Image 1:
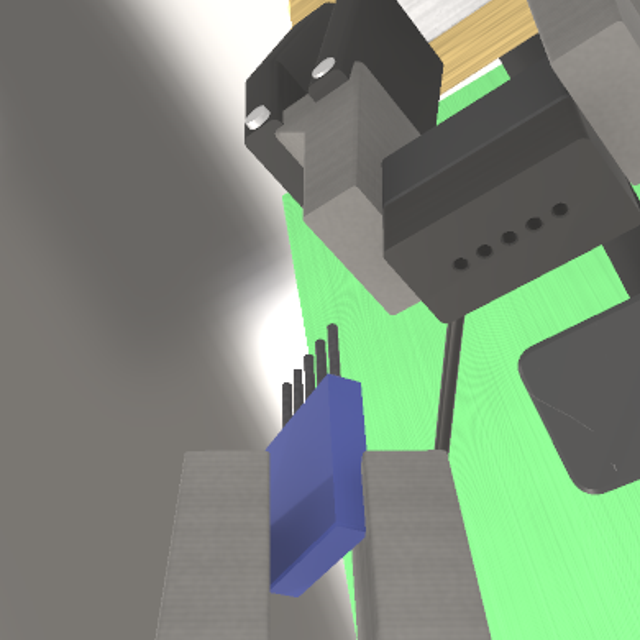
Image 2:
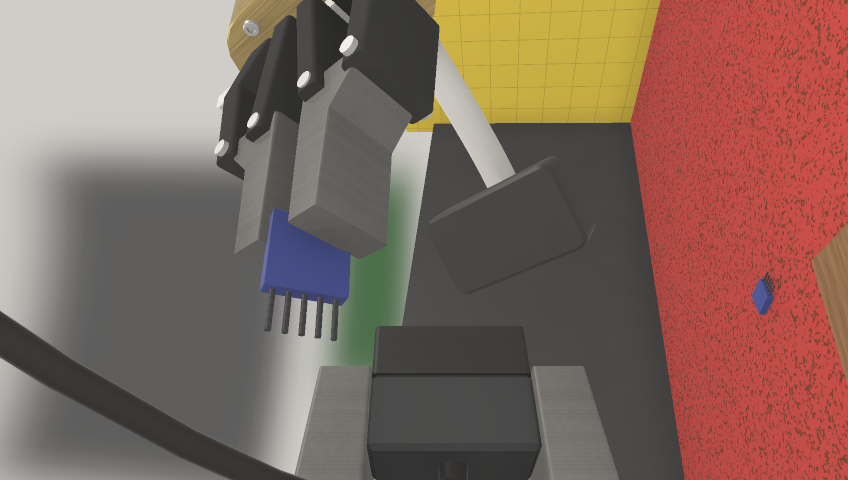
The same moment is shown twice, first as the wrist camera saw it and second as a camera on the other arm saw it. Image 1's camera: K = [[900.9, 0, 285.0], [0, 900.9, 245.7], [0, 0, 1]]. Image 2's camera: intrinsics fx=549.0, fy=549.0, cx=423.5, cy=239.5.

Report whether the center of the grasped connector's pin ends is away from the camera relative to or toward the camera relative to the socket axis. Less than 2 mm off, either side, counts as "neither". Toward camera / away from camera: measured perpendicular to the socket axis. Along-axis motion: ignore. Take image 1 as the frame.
Away
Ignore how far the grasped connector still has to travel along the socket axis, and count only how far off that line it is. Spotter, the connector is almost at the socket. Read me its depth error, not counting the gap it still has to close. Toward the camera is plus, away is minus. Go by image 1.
-15 mm
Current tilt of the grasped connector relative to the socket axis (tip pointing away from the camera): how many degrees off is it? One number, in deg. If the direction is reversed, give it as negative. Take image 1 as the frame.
-11
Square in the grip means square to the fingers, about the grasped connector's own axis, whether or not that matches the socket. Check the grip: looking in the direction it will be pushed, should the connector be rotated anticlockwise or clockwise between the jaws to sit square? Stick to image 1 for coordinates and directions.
It should be rotated anticlockwise between the jaws.
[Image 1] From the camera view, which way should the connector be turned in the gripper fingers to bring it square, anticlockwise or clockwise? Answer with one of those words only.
anticlockwise
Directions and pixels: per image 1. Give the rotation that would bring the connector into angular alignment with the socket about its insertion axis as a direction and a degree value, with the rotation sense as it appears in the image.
clockwise 26 deg
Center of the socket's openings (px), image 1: (509, 238)
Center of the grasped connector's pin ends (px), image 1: (308, 357)
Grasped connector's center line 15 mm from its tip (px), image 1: (312, 455)
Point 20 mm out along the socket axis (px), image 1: (532, 347)
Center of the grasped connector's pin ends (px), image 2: (301, 335)
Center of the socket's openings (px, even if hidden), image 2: (448, 347)
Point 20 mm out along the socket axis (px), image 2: (445, 271)
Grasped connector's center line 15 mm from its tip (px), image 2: (306, 272)
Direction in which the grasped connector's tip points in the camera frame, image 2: [0.04, 0.84, -0.54]
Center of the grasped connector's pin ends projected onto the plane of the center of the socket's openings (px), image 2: (298, 350)
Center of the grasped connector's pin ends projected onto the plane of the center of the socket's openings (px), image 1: (310, 338)
